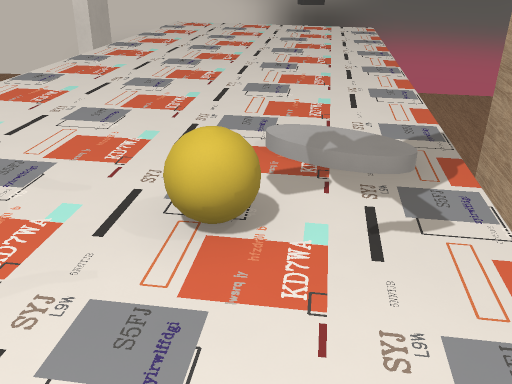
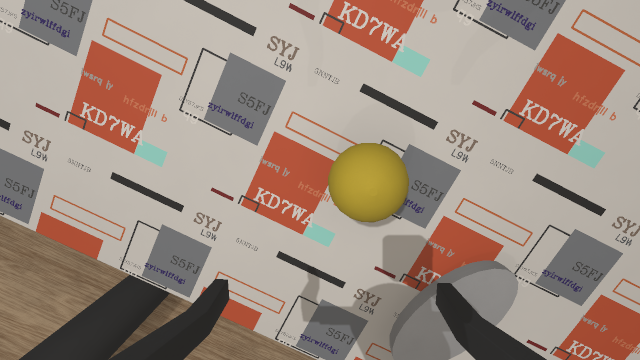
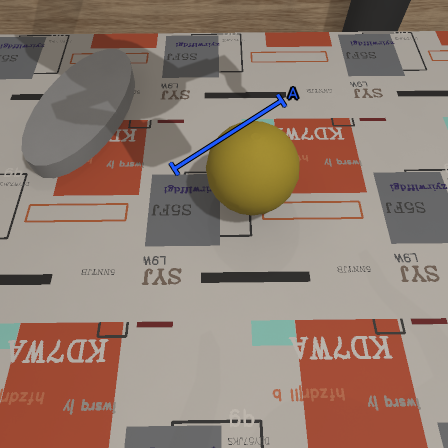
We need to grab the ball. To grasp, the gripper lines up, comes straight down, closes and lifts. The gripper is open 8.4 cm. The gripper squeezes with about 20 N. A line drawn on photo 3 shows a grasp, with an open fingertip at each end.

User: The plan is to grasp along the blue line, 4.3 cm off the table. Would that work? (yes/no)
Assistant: no
